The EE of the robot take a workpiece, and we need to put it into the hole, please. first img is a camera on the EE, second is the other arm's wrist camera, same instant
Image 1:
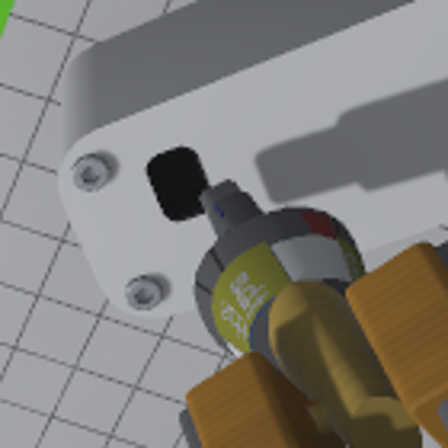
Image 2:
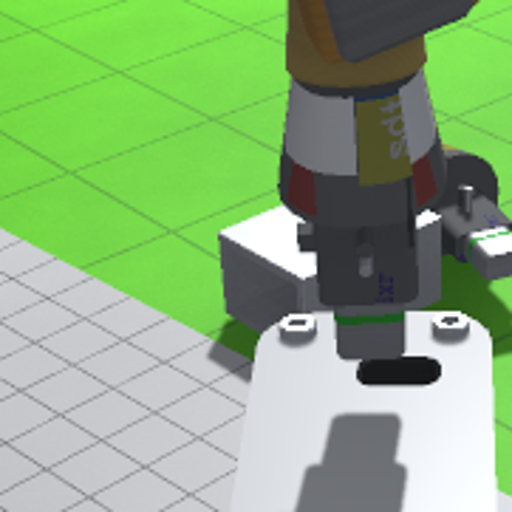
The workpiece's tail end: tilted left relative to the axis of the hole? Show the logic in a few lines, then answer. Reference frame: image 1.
Tip at (226, 210)
50 mm back along its center line: (347, 382)
If it were straight, that would be at (265, 406)
The difference has a component of 84.4 px right
At about 10.14 px/mm, that's 84.4 / 10.14 = 8.3 mm
Its tail end leans asin(8.3 / 50) = 10° that way, so its tip points left
Final answer: No
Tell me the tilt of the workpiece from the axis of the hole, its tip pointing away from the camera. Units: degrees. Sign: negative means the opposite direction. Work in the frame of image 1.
+1
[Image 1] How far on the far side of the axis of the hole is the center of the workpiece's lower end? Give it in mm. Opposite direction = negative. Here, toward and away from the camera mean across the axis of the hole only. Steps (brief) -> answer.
Image 1: tip at (226, 210), hole at (180, 184)
Image 2: tip at (371, 347), hole at (398, 371)
Let g be the gap along the axis, d the offset away from image 1's camera, and s the offset to the right in image 1
s ≈ 5.4 mm
In image 1 it looks 4.6 mm out along the axis: 0.41 g + 0.91 d - 0.03 s = 4.6
In image 2 it looks 3.1 mm out along the axis: 0.86 g + 0.11 d - 0.5 s = 3.1
Solving: g = 6.4 mm, d = 2.3 mm
Final answer: +2.3
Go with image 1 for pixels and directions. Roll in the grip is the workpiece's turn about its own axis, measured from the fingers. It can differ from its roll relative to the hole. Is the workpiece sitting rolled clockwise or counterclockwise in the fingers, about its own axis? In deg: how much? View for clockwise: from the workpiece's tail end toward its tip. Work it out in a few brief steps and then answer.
Across its tip, its midline runs from (209, 218) to (243, 202)
Square in the fingers, that would run from (211, 222) to (241, 198)
So it's rolled about 16° clockwise
Final answer: 16° clockwise
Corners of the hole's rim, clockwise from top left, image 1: (145, 162), (190, 145), (214, 206), (170, 222)
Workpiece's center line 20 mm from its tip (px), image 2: (364, 213)
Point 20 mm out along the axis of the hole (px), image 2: (396, 229)
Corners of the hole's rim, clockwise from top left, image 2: (361, 359), (437, 358), (436, 383), (359, 384)
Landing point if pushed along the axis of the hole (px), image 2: (373, 391)
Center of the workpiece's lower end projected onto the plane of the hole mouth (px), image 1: (222, 191)
